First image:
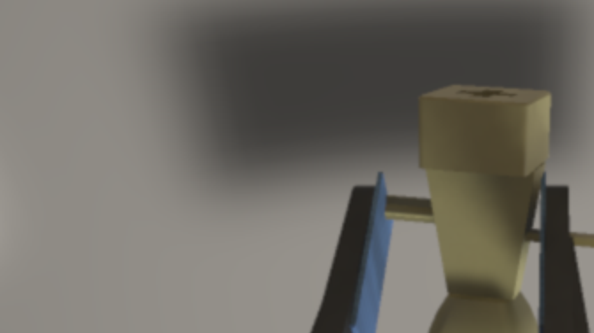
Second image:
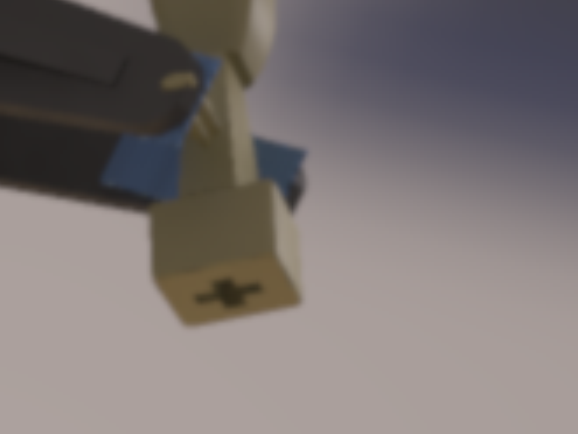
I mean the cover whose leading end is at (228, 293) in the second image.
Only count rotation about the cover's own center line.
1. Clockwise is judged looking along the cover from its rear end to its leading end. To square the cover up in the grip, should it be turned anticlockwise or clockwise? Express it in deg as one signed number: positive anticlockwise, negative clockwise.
-12
